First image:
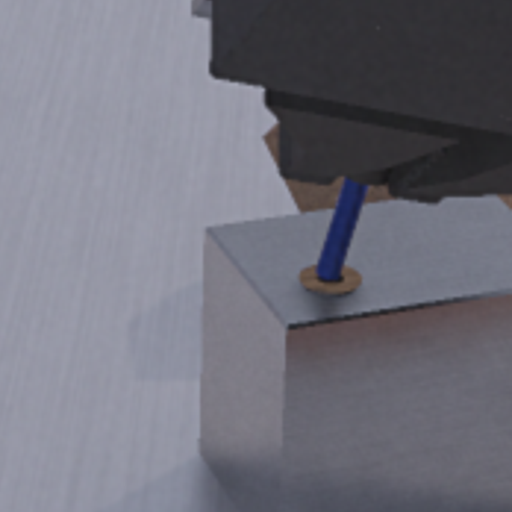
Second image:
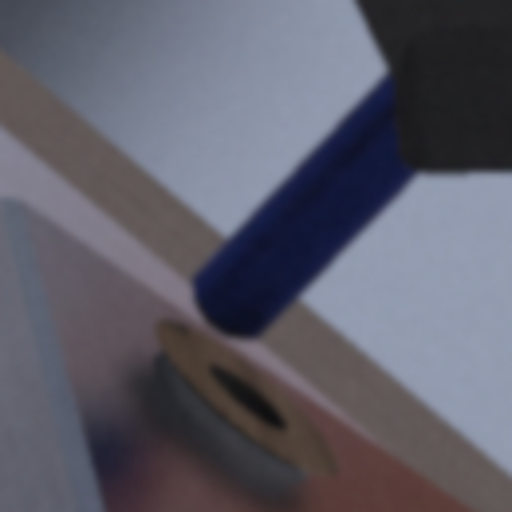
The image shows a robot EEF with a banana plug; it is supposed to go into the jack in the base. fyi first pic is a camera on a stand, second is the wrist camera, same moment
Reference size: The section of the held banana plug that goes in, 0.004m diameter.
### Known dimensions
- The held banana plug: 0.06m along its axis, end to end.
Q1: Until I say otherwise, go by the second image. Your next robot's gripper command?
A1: Tilt the banana plug's rear end 4° left and 14° away from the camera, pivoting on its bottom. Shift the banana plug 3.2 mm right and 0.7 mm towards the camera. Then push it straight in.
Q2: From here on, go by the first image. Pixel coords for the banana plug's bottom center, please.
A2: [326, 277]
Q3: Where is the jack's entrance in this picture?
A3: [330, 278]
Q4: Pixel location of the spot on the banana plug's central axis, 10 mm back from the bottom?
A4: [344, 219]
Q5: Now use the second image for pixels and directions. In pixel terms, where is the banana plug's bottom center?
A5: [218, 314]
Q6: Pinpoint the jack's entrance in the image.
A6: [247, 397]
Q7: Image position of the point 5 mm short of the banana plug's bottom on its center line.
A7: [292, 237]
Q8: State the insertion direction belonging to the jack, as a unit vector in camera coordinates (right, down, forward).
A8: [-0.64, 0.77, 0.03]
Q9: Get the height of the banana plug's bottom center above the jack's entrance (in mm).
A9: 1.8
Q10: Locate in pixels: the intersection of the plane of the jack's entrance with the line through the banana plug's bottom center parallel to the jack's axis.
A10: [192, 346]
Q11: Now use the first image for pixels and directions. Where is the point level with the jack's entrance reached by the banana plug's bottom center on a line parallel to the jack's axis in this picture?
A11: [325, 287]
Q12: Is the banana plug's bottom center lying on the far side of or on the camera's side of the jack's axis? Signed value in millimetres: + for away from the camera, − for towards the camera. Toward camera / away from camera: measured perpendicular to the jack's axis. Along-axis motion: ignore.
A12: -3.2
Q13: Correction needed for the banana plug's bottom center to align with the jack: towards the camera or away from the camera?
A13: Away
